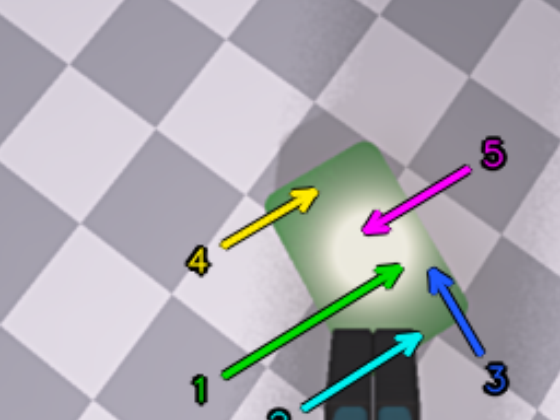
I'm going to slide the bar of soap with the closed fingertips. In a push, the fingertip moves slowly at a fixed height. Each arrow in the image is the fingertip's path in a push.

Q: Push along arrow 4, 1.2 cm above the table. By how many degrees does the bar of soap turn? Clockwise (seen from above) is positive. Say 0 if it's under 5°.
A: 26
